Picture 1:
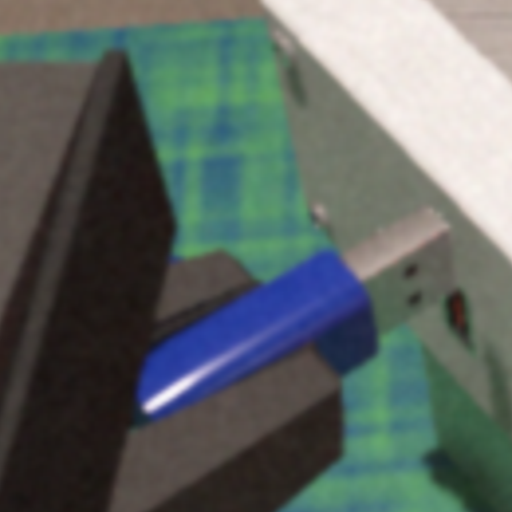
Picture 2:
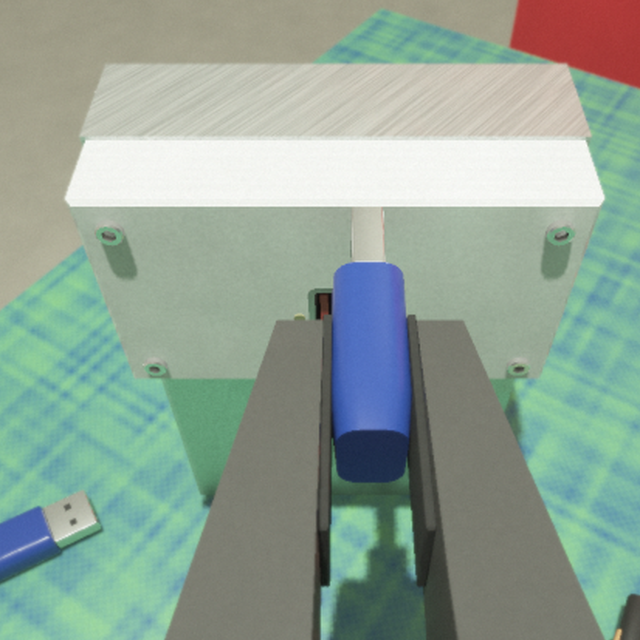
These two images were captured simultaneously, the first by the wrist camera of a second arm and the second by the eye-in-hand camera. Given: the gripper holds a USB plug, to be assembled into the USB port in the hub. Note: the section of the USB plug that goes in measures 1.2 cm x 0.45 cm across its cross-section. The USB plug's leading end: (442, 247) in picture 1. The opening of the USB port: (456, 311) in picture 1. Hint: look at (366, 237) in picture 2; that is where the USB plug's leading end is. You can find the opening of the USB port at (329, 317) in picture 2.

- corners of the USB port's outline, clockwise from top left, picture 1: (441, 269), (464, 294), (471, 352), (448, 327)
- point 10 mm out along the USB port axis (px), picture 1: (390, 353)
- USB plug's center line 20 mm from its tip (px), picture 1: (293, 338)
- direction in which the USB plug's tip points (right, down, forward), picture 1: [0.77, -0.49, 0.41]
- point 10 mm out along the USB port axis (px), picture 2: (328, 361)
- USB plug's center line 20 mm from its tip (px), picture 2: (368, 339)
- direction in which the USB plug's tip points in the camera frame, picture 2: [0.00, -0.80, 0.60]
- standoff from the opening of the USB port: 4.1 mm
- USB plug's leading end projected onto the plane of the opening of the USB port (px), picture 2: (365, 218)
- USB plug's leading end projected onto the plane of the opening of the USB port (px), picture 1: (471, 229)

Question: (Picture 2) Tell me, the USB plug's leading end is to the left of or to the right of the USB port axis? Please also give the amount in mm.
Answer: 5.9 mm right

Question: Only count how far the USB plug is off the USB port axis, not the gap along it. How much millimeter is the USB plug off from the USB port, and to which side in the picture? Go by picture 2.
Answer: 5.9 mm to the right

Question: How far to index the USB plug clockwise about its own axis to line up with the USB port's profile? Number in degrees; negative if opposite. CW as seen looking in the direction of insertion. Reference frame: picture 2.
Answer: 0.0

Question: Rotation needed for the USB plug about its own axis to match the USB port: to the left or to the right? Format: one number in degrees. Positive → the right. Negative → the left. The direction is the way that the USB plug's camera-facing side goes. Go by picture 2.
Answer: 0.0

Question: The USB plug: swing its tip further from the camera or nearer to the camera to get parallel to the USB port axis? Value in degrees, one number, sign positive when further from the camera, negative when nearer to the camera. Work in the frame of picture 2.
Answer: 0.0

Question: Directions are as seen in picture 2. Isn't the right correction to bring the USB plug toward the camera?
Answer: No

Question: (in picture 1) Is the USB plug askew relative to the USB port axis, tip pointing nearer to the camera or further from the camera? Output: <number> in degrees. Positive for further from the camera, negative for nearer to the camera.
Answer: 0.0

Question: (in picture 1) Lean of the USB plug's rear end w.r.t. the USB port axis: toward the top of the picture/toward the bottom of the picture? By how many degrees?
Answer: 0.1° up

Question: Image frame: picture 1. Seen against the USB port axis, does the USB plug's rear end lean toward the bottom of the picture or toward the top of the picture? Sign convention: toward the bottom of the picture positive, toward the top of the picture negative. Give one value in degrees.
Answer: -0.1
